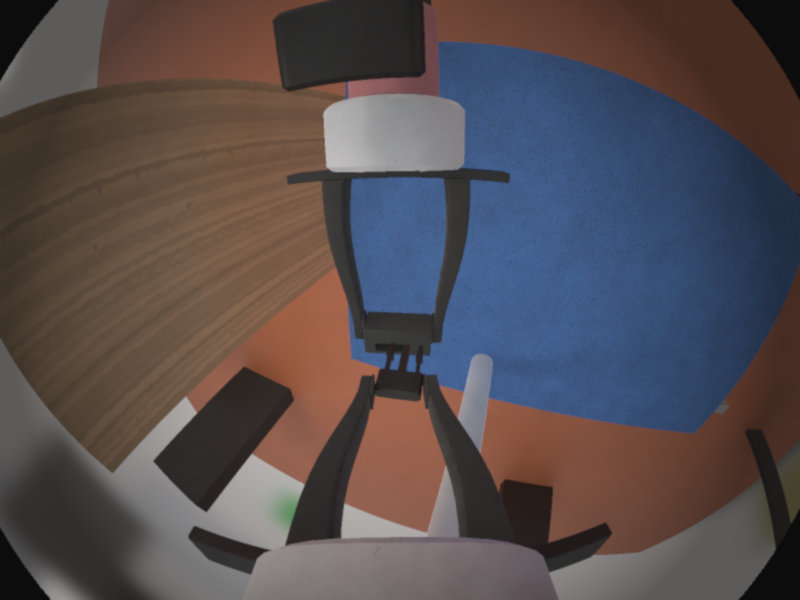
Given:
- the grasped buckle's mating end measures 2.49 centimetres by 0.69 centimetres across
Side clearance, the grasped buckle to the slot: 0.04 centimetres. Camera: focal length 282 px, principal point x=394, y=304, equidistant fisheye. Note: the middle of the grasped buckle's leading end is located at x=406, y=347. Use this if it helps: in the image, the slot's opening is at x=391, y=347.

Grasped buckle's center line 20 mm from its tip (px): x=402, y=369
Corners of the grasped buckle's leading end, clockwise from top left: x=390, y=342, x=422, y=345, x=422, y=352, x=391, y=348
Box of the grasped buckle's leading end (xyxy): [390, 342, 422, 352]
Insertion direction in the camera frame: [0.10, -0.54, 0.84]
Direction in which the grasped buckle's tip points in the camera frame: [0.17, -0.64, 0.75]
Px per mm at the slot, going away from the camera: 1.0
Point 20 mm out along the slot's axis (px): x=388, y=366
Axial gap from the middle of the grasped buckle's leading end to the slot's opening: 9 mm
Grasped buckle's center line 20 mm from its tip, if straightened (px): x=404, y=367
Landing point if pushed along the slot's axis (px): x=407, y=338
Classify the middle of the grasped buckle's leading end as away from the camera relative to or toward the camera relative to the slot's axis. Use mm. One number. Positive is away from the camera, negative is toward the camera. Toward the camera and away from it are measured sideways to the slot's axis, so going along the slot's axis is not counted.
-11
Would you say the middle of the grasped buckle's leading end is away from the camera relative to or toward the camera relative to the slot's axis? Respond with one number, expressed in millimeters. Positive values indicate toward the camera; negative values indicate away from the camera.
11
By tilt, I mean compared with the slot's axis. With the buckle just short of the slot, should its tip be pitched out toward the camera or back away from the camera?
Back away from the camera
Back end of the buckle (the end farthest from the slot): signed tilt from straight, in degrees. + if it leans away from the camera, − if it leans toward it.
8°
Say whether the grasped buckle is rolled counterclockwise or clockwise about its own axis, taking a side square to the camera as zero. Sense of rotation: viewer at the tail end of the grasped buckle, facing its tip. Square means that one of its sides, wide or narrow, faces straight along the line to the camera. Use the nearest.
Counterclockwise
